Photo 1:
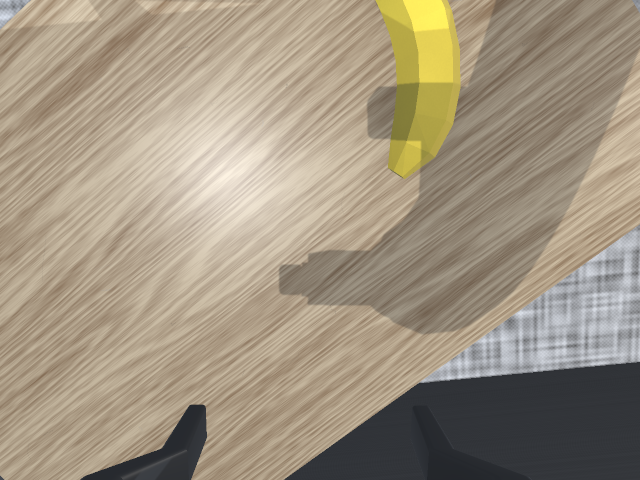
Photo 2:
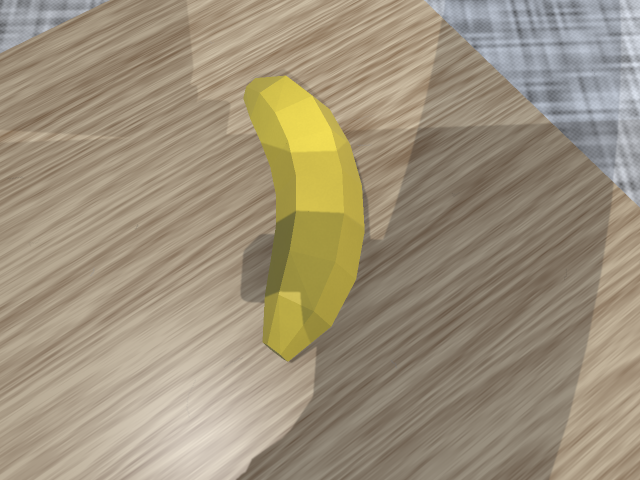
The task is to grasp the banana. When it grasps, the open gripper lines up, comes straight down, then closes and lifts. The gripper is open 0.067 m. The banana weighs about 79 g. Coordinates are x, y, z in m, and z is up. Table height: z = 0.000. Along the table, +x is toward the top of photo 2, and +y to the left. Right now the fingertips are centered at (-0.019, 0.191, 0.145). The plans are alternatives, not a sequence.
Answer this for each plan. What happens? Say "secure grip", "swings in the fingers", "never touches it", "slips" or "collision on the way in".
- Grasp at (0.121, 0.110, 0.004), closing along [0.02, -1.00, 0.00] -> secure grip
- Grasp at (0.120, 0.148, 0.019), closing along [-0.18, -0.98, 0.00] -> collision on the way in
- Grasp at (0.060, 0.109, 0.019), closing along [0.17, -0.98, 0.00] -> slips
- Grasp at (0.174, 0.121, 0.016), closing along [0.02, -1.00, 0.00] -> slips
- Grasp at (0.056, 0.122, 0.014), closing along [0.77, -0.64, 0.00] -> collision on the way in
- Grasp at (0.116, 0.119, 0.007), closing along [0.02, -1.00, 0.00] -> secure grip
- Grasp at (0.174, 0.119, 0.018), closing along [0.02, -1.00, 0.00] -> slips
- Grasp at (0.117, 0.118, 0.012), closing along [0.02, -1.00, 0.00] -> secure grip
